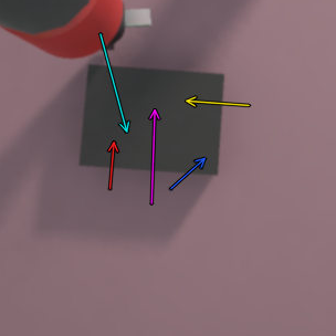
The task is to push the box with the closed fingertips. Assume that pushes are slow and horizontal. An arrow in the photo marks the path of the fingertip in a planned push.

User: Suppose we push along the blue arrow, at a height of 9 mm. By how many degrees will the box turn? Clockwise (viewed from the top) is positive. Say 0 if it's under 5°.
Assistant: -15
